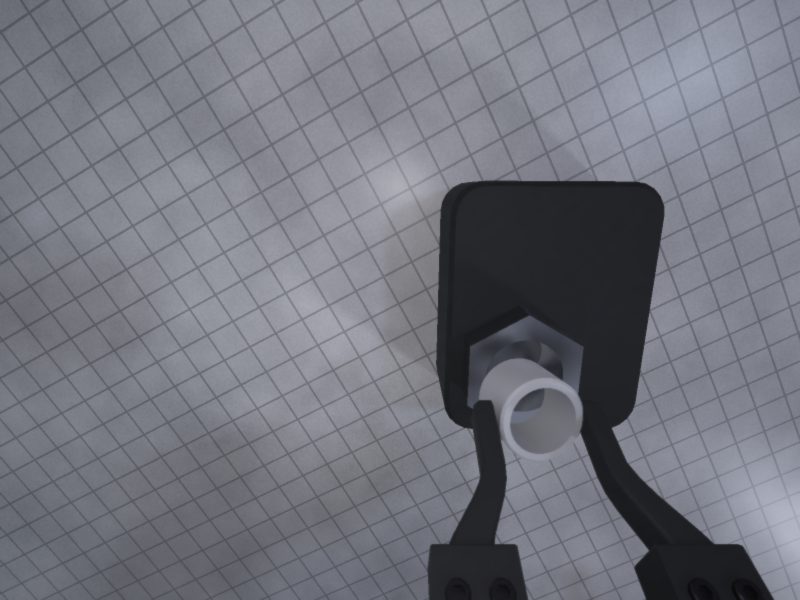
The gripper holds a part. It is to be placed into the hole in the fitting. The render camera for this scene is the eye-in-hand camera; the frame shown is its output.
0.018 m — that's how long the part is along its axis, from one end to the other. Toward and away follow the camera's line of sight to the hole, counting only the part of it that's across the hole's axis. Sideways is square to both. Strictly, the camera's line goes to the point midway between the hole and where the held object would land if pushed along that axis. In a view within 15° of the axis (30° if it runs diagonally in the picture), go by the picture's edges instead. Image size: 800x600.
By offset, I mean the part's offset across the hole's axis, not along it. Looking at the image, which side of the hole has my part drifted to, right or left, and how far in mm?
Left, 5 mm

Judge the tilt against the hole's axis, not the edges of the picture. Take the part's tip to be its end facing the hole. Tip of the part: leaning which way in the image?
Left

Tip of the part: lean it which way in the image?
Right
